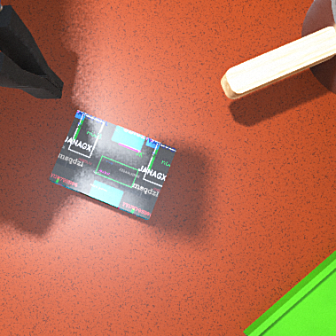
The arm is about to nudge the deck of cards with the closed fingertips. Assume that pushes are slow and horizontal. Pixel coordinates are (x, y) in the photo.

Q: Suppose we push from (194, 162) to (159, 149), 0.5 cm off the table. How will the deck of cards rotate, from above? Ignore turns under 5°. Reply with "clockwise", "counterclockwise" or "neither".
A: counterclockwise
